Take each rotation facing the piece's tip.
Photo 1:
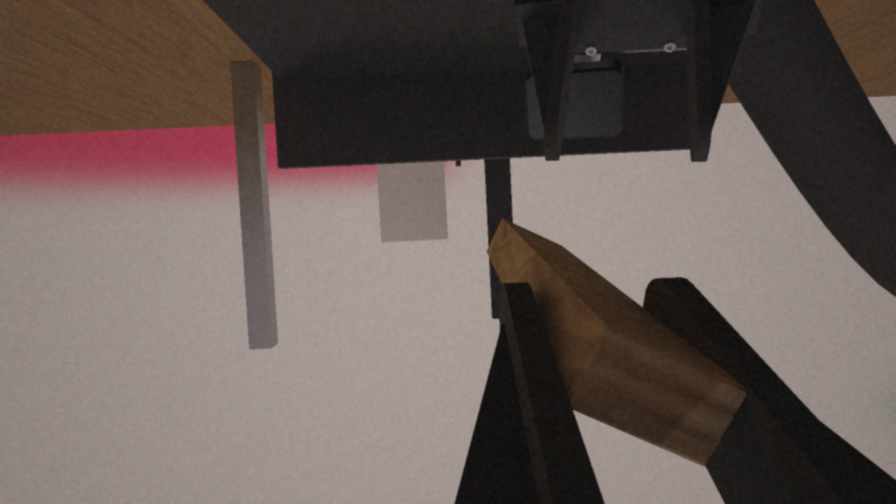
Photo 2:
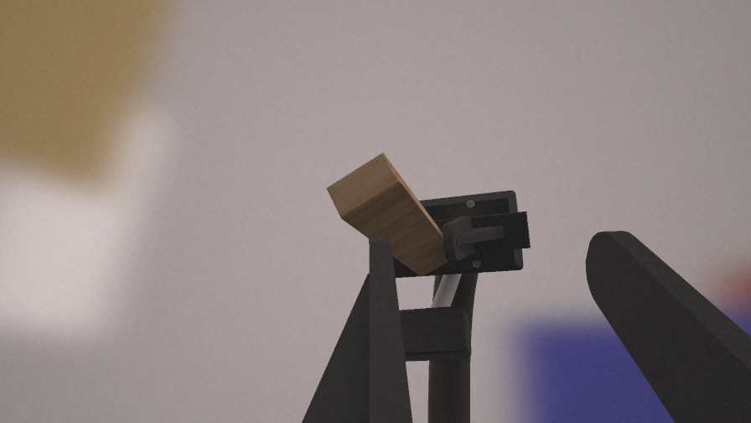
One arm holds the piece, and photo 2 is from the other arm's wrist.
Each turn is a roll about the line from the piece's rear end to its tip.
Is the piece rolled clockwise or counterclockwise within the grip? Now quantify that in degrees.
counterclockwise, 26.5°
